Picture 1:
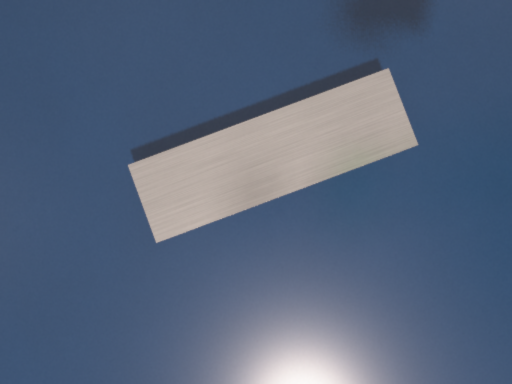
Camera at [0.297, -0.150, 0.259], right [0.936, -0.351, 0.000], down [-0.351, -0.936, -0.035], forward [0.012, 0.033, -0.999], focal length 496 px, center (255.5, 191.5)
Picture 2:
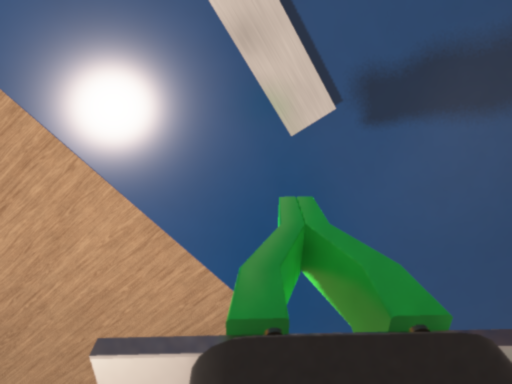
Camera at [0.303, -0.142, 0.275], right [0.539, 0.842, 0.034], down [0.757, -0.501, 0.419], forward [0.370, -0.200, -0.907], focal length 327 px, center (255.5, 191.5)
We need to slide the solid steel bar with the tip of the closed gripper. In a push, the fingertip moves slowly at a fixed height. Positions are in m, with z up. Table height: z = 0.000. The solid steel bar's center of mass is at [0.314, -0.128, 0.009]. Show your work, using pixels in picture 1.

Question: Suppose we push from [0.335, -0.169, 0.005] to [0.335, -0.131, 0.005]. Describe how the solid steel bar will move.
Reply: Center of mass: [272, 156]
Path: [339, 217] to [312, 148]
Looking along the push, its line passes 0.021 m right of the center of mass.
Pushing on the right turns it counterclockwise.
Answer: It slides, and turns counterclockwise by about 25° (seen from above).
